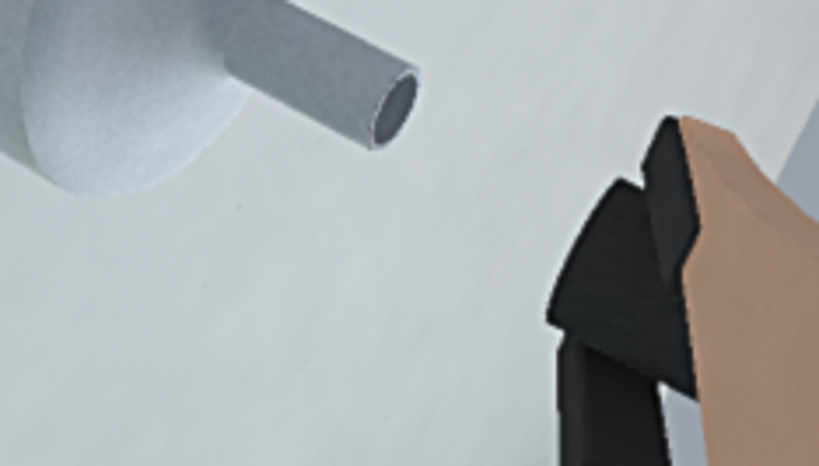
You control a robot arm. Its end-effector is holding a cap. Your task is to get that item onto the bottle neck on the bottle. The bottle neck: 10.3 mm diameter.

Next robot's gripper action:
Swing the cap's back end 3.8° toward the camera, pivoting on its leading end. Move the cap 3.7 mm up in the image and 3.5 mm away from the camera. Then guide it straight on.
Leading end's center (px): [584, 250]
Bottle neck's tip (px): [395, 110]
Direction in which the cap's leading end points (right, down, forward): [-0.86, -0.45, 0.24]
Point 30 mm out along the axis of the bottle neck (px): [641, 238]
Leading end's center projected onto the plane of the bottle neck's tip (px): [368, 135]
